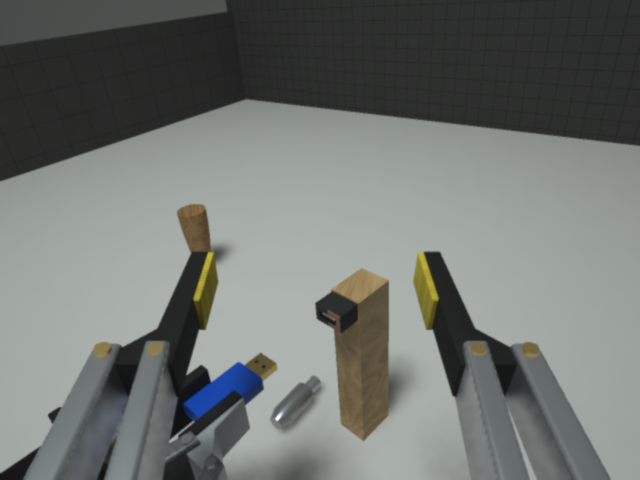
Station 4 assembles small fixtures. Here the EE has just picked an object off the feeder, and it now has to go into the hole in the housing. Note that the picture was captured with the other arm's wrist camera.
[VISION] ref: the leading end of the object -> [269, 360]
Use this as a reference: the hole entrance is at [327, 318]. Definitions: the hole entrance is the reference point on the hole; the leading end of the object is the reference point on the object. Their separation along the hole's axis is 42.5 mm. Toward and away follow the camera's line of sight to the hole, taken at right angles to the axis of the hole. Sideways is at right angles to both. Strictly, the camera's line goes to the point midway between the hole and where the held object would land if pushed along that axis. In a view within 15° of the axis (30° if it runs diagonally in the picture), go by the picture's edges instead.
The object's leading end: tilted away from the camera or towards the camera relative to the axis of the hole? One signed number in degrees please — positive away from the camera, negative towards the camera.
2
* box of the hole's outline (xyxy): [319, 310, 336, 326]
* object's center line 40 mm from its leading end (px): [204, 412]
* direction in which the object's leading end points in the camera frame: [0.66, -0.42, 0.62]
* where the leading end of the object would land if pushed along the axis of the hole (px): [326, 317]
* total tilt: 3 degrees
